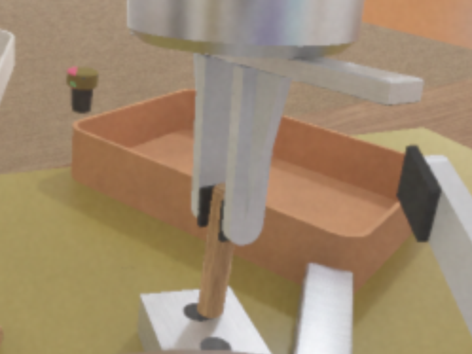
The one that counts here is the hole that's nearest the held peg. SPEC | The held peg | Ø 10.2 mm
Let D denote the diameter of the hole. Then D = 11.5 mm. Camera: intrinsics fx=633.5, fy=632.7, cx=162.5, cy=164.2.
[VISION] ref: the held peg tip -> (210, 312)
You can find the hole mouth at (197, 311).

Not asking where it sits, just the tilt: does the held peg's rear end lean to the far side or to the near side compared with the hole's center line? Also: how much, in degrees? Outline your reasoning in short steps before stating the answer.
If it were straight, the held peg would be seen about 54° from end-on
It's seen about 54° from end-on
Its rear end leans 54 - 54 = 0°
Final answer: 0°
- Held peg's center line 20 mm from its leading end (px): (216, 267)
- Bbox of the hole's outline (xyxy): [182, 302, 212, 321]
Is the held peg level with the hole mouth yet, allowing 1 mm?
Yes
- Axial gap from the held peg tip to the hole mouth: 0.6 mm
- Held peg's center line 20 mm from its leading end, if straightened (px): (216, 267)
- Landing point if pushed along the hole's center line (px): (209, 313)
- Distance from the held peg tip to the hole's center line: 4.7 mm
